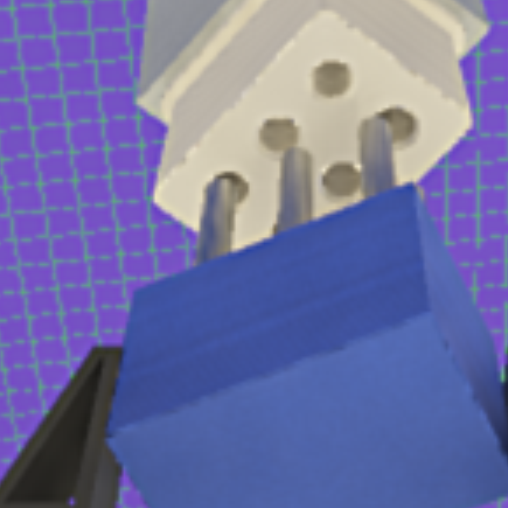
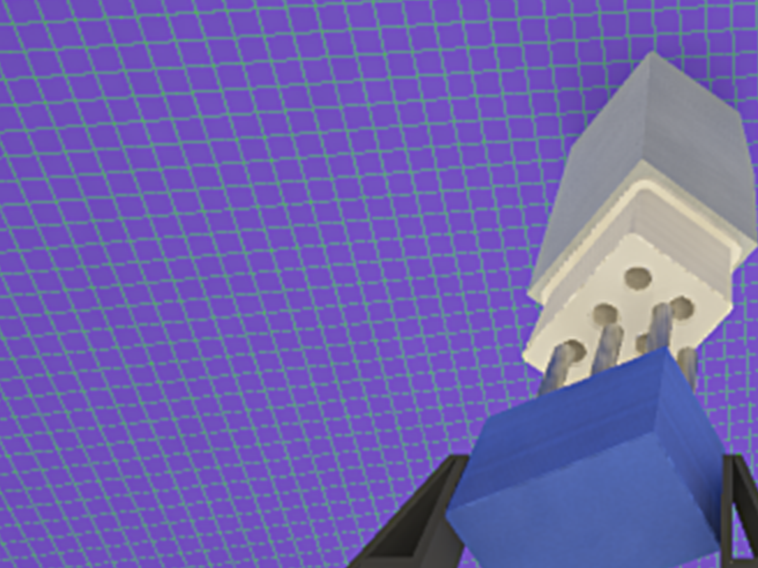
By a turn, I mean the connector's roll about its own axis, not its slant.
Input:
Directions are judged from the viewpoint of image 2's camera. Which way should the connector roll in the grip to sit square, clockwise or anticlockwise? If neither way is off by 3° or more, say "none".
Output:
clockwise

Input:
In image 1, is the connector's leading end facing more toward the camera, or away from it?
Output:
away

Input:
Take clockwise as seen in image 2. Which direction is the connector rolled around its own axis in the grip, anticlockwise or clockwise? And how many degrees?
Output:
25° anticlockwise

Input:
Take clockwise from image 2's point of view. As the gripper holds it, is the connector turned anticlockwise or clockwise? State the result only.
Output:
anticlockwise

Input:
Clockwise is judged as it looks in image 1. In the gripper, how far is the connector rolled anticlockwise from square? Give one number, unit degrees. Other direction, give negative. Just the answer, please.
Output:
25
